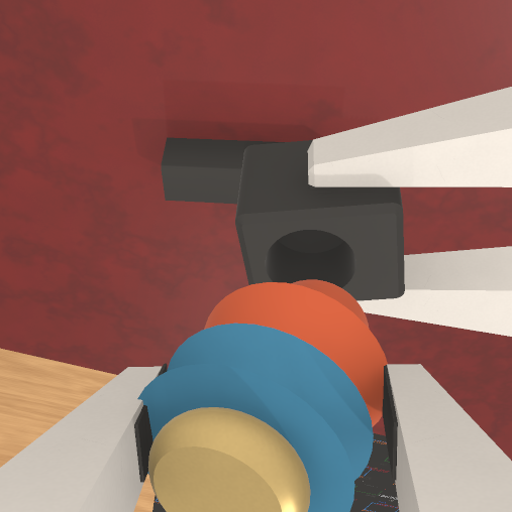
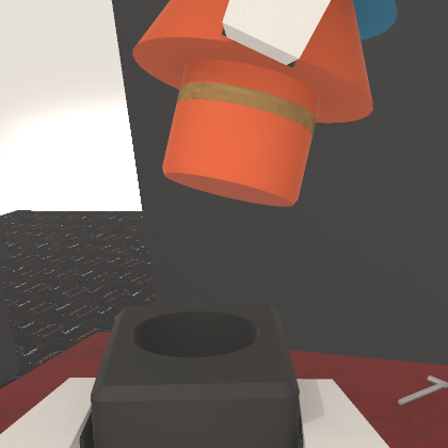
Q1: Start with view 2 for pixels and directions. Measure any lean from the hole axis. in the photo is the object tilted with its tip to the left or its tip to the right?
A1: left

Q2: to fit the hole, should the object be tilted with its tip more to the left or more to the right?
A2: right

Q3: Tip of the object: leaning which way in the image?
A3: Left

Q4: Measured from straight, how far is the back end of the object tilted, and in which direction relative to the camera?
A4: 17°, away from the camera

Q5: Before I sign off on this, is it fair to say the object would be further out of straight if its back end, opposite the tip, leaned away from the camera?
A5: Yes

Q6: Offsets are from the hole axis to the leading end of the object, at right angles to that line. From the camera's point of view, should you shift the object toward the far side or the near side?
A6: The far side

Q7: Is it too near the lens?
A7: Yes

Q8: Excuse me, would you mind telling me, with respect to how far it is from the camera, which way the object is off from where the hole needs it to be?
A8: Too near the camera

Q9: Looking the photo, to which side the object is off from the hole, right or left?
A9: Right

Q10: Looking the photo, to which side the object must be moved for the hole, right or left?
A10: Left
